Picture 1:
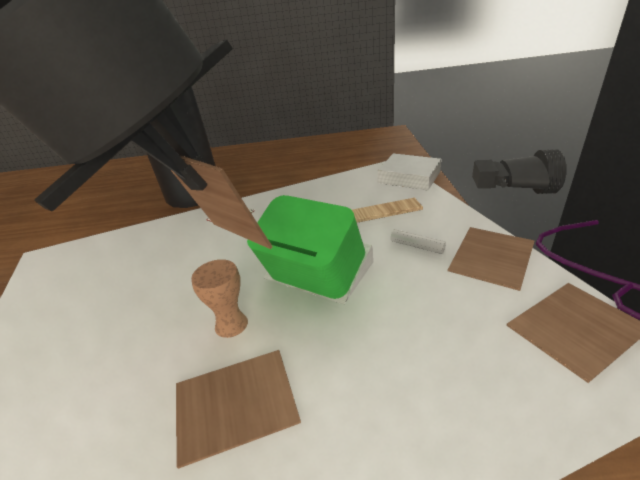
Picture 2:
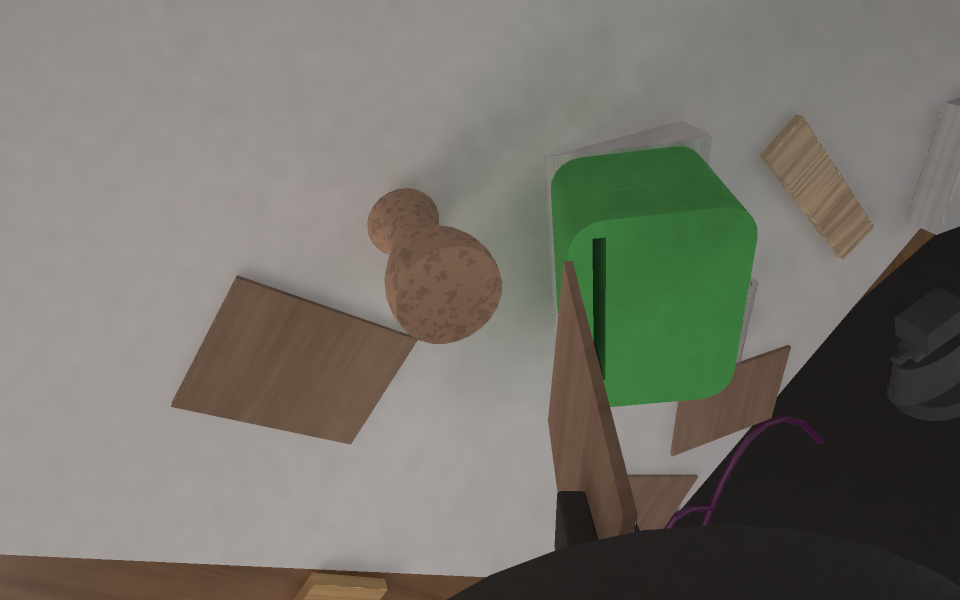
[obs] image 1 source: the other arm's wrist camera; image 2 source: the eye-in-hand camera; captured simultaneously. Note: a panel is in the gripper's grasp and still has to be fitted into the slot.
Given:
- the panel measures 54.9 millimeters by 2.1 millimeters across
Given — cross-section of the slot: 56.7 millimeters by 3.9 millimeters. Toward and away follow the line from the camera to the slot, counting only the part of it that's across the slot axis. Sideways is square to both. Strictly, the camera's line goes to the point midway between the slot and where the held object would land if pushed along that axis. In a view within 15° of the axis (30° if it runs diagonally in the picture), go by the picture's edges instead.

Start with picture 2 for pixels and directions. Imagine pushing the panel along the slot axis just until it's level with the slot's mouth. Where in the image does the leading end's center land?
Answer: [547, 286]
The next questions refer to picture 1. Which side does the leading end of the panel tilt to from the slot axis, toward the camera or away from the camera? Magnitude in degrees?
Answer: 0 degrees
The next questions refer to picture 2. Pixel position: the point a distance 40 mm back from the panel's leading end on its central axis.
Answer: [580, 470]
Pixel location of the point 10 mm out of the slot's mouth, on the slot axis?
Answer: [605, 334]
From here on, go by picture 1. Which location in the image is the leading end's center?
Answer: [241, 235]
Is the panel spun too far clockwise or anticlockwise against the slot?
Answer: clockwise
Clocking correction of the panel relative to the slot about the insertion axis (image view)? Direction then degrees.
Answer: CCW 7 deg
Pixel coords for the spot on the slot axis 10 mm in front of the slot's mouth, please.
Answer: [278, 238]
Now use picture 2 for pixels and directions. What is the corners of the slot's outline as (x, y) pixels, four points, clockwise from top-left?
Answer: [592, 238], [605, 237], [605, 379], [593, 381]
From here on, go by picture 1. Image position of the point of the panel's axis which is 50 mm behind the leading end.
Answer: [205, 184]
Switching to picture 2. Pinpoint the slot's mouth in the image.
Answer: [599, 315]
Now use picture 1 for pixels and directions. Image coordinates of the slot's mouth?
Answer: [283, 245]
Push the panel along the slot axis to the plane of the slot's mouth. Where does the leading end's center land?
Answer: [259, 258]
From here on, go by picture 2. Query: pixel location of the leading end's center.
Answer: [558, 348]
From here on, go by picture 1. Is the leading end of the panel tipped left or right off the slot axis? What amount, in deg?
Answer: 0 degrees
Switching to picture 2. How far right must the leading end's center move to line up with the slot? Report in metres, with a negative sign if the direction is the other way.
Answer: 0.0136
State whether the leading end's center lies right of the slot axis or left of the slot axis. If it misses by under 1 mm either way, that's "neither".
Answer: left
